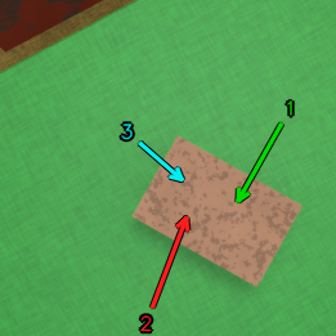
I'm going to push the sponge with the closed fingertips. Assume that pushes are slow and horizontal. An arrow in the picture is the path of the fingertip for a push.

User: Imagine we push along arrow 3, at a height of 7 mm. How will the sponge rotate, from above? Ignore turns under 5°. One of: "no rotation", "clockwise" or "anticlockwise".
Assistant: no rotation
